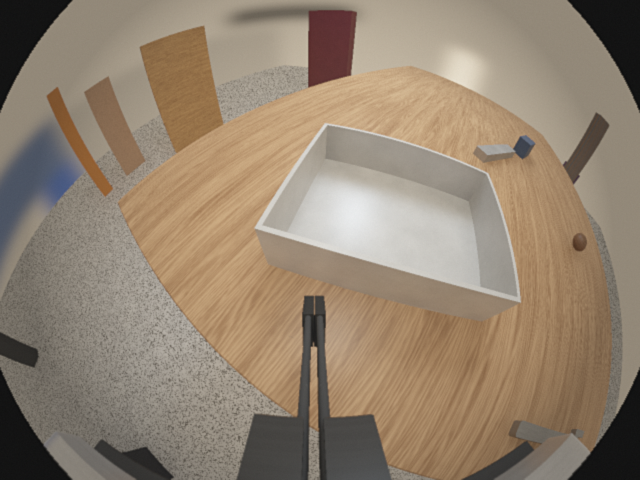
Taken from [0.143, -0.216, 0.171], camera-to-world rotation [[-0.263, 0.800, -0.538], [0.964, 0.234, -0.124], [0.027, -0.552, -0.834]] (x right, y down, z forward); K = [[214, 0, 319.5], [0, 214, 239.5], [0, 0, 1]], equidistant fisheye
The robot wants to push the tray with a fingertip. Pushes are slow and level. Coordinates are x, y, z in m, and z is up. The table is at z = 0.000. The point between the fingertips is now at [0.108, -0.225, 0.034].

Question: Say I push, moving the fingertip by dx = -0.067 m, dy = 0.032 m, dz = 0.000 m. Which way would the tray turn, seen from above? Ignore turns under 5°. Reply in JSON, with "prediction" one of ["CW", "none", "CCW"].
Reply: {"prediction": "none"}
